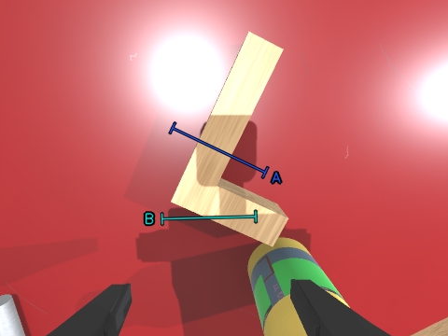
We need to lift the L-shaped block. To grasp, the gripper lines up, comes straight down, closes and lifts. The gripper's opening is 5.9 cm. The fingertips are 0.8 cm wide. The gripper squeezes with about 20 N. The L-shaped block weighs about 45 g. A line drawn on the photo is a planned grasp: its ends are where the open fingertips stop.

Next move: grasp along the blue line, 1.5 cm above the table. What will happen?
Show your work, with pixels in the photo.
Open fingertips: [172, 128] and [265, 172]
Way in: clear.
The fingers overlap it by 1.3 cm from their tips.
Width at the pads: 1.8 cm
Once gripped, the pads press on it head-on.
Weight: about 45 g
Center of mass: [229, 155], 1.1 cm horizontally from the middle of where it's gripped
The pads can hold that.
Answer: It's held firmly, and lifts cleanly.
